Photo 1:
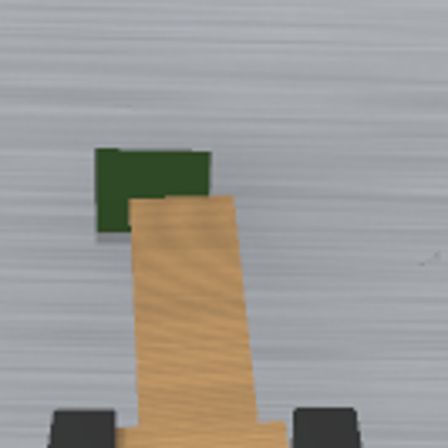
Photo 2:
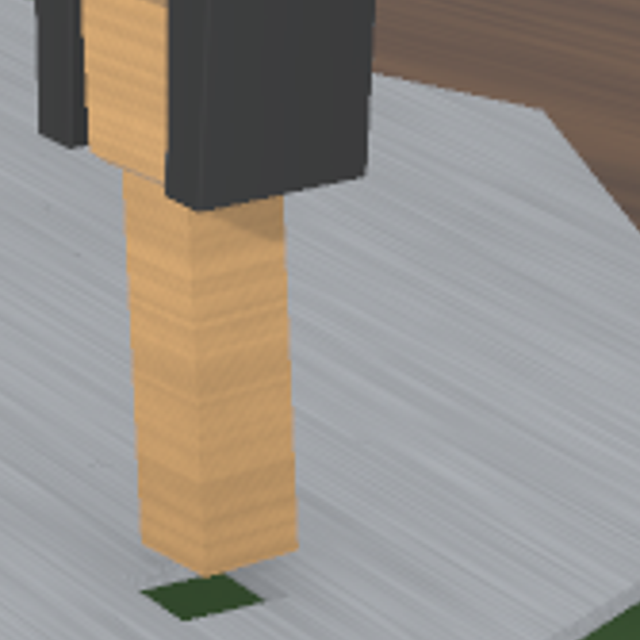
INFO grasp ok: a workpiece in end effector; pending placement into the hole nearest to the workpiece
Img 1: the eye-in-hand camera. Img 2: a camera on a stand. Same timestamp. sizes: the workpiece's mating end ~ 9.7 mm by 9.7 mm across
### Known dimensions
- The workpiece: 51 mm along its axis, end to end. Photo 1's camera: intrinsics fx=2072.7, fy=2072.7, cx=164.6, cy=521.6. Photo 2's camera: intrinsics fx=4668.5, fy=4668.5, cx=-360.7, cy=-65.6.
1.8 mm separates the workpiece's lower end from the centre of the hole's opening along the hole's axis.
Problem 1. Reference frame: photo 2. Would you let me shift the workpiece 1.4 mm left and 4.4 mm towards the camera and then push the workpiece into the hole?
Not yet. Swing the workpiece's rear end 3° right, pivoting on its tip. Twist it 2° clockwise, as seen from its rear end. Then make that move, and push it straight in.

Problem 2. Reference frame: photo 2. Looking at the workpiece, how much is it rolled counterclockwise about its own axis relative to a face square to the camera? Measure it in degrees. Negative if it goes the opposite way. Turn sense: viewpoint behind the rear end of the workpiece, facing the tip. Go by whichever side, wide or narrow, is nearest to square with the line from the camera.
34
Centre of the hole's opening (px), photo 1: (152, 198)
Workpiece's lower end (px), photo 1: (182, 240)
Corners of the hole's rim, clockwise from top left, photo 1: (94, 148), (212, 151), (207, 246), (95, 243)
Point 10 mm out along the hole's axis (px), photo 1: (150, 262)
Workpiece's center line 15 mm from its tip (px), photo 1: (189, 335)
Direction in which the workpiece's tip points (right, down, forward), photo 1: [-0.04, -0.67, 0.74]
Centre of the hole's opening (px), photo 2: (203, 585)
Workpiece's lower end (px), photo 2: (219, 546)
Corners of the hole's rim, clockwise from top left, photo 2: (115, 575), (221, 551), (291, 595), (183, 621)
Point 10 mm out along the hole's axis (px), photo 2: (204, 478)
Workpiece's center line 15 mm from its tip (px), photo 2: (211, 384)
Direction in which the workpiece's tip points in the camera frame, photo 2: [0.07, 0.96, 0.25]
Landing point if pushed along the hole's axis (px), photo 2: (219, 565)
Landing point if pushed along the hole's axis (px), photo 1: (182, 229)
